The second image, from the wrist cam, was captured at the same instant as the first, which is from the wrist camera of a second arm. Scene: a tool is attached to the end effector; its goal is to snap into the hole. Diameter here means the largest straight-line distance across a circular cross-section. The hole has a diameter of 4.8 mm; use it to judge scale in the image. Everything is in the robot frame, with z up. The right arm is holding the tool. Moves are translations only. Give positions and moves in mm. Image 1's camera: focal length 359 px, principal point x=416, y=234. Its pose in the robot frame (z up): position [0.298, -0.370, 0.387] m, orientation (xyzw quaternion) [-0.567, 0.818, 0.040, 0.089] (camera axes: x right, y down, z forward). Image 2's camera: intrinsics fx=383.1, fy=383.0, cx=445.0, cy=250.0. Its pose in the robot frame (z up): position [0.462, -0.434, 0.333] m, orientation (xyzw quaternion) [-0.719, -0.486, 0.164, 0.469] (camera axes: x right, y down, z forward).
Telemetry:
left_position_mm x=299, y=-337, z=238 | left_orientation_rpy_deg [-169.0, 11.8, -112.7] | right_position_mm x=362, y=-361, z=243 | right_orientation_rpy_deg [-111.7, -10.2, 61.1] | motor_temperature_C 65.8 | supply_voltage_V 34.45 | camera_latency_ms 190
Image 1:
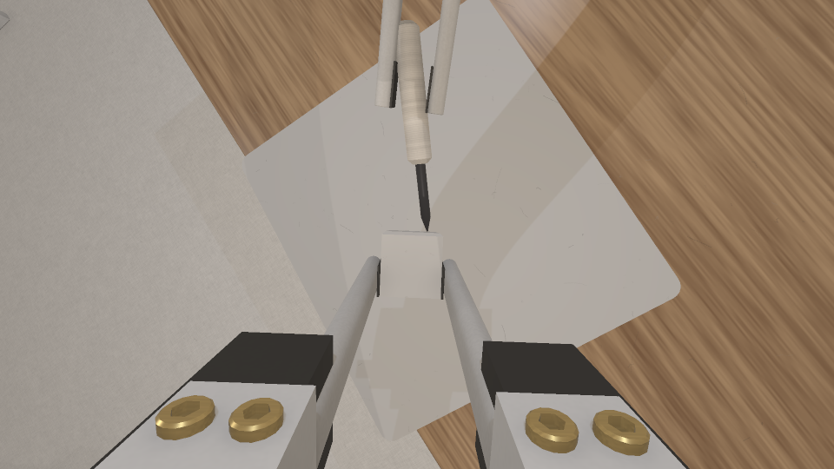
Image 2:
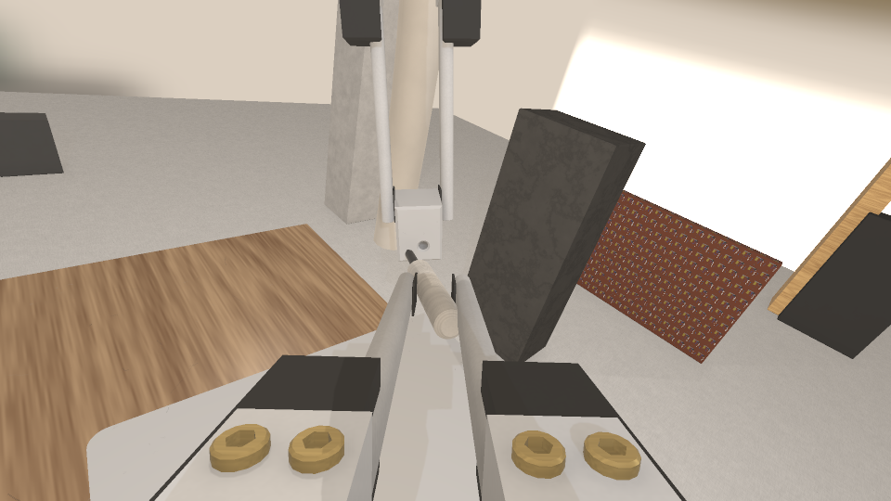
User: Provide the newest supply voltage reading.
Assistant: 34.45 V
